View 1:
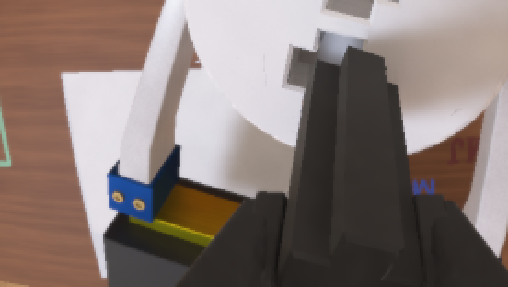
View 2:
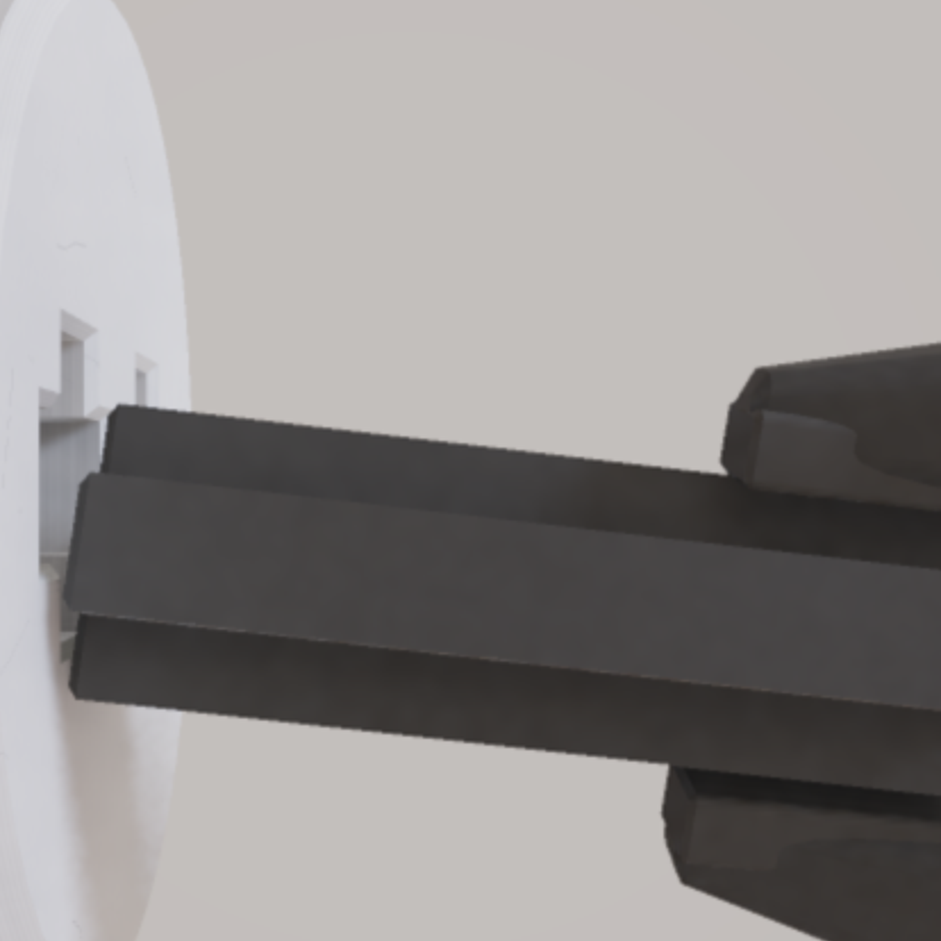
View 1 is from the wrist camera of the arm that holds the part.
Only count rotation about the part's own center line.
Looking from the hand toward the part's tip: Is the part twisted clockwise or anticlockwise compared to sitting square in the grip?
clockwise
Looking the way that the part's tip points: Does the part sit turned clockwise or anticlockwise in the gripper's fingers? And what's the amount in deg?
clockwise, 19 deg
